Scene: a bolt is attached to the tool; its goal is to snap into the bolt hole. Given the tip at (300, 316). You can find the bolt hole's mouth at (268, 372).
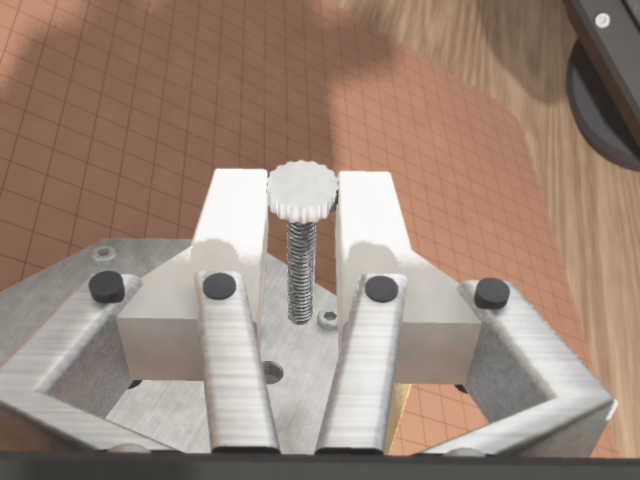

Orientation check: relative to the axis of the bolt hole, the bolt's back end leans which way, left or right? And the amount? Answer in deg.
Left, 2 degrees
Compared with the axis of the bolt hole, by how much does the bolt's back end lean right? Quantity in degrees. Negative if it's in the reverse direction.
-2
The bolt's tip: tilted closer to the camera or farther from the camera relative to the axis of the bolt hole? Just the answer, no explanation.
Farther
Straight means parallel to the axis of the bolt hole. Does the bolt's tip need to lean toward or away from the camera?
It needs to lean toward the camera.
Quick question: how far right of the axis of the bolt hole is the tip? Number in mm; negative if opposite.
+5.7
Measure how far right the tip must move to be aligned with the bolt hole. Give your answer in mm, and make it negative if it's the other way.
-5.7
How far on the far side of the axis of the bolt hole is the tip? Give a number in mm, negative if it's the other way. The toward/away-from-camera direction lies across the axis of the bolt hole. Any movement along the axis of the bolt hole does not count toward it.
-0.5
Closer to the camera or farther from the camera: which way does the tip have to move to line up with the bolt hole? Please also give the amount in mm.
Farther, 0.5 mm
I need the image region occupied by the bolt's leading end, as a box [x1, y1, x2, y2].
[287, 306, 312, 326]
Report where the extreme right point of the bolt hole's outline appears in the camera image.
(281, 373)
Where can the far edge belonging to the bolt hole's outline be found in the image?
(268, 362)
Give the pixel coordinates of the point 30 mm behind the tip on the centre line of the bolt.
(302, 199)
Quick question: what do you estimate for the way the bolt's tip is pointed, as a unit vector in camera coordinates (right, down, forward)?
[-0.03, 0.71, 0.70]
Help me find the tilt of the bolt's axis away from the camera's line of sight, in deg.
40 degrees
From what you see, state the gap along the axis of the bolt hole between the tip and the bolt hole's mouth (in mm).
16.8 mm
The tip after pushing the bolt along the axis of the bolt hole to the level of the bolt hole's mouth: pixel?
(295, 375)
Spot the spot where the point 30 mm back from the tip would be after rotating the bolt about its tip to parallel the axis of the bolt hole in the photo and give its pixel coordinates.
(310, 186)
